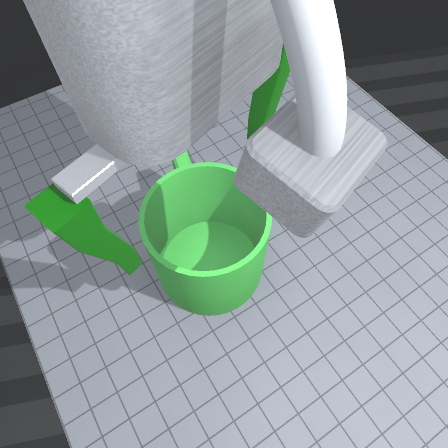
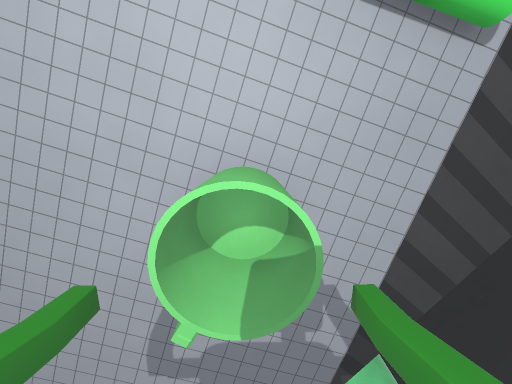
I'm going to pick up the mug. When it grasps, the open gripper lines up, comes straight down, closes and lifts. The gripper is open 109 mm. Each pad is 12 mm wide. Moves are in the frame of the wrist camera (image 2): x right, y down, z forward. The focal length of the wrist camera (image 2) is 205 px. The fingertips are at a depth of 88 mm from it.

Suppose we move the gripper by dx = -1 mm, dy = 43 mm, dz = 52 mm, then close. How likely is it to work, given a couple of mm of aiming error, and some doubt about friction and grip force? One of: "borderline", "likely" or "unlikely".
borderline
